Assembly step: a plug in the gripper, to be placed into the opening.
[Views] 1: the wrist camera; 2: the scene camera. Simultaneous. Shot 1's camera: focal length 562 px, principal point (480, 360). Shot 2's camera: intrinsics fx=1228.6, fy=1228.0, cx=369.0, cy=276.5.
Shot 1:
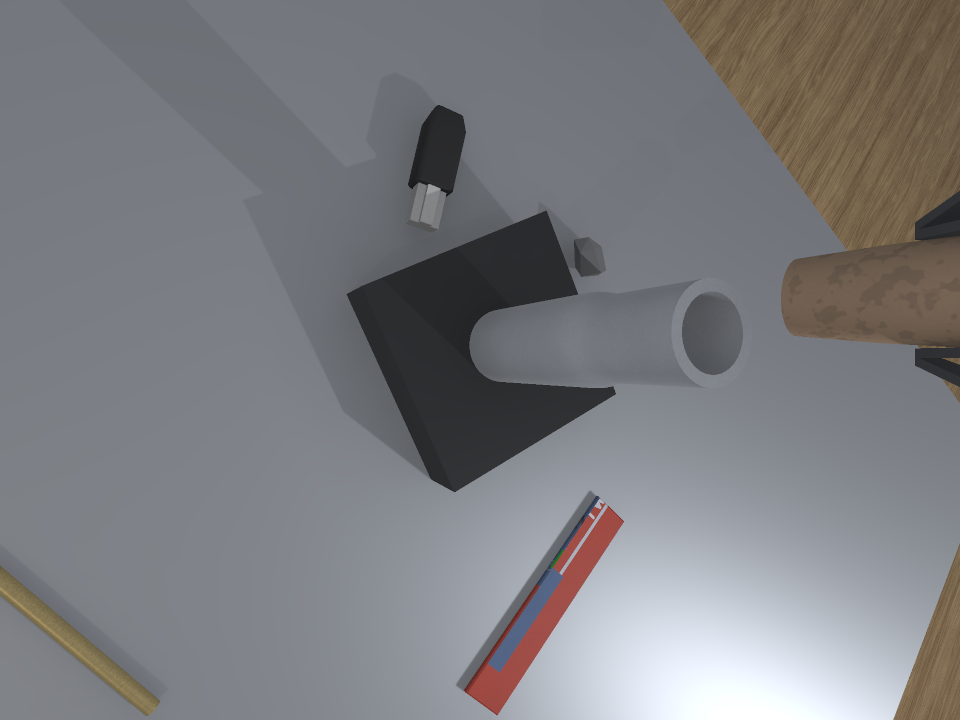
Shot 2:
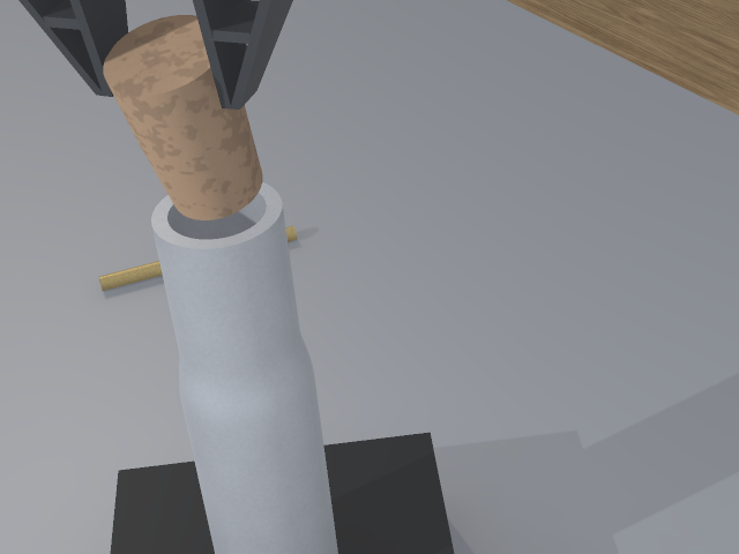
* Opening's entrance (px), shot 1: (713, 333)
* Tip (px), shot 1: (798, 297)
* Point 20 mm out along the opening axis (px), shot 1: (800, 327)
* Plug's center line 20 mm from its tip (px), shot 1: (920, 293)
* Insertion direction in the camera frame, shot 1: [-0.42, 0.00, 0.91]
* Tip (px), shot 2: (217, 186)
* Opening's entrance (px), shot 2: (216, 211)
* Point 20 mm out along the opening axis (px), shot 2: (199, 113)
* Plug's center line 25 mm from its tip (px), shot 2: (169, 70)
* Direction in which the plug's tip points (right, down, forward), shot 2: [0.20, 0.65, 0.73]
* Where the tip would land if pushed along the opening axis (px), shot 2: (228, 247)
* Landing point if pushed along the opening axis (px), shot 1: (746, 303)

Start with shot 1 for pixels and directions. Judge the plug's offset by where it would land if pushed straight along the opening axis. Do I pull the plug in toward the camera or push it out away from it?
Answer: Pull it in toward the camera, 10.6 mm.

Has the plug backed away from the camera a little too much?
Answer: Yes

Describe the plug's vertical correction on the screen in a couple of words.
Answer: Move it down

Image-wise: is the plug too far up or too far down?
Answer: Too far up

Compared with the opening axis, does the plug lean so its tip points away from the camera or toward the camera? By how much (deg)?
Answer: Toward, 13°

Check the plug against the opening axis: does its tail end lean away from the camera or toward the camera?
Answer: Away

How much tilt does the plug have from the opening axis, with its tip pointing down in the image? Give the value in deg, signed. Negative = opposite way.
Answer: -4

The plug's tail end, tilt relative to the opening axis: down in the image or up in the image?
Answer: Down

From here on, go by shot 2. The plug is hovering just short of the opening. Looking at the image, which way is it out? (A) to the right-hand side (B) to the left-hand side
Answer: A

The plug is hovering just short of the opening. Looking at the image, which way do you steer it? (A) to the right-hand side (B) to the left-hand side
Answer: B

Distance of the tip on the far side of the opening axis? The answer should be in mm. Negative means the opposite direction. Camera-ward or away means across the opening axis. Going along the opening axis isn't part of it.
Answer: -12.0

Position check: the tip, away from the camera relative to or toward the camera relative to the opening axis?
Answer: Toward
